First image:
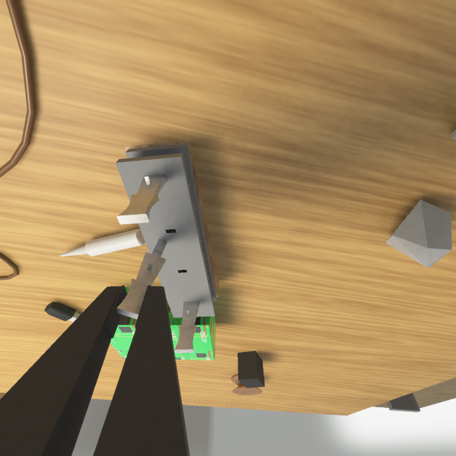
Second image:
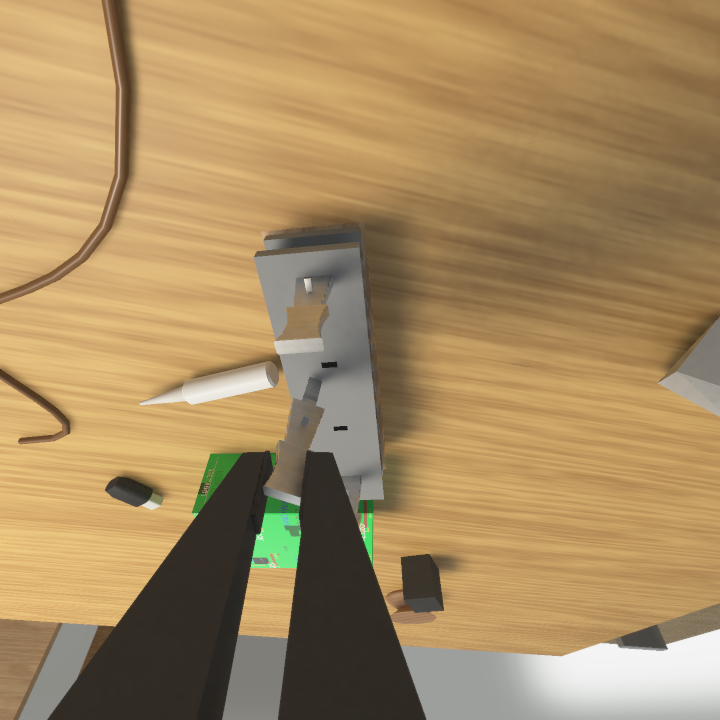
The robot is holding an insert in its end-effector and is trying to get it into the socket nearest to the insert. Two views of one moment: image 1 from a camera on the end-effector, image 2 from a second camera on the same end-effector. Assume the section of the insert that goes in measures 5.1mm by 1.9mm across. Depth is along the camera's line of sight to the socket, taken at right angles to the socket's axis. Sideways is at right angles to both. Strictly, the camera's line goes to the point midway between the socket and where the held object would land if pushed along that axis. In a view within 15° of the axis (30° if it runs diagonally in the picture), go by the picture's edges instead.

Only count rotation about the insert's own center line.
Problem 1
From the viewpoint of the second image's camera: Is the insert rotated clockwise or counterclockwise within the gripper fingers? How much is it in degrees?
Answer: 21.5° clockwise

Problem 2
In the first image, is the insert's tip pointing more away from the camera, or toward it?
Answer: away

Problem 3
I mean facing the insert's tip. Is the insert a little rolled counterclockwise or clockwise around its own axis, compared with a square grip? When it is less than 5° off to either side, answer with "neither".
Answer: counterclockwise

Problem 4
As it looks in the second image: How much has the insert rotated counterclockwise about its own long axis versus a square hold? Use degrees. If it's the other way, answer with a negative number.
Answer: -21.5
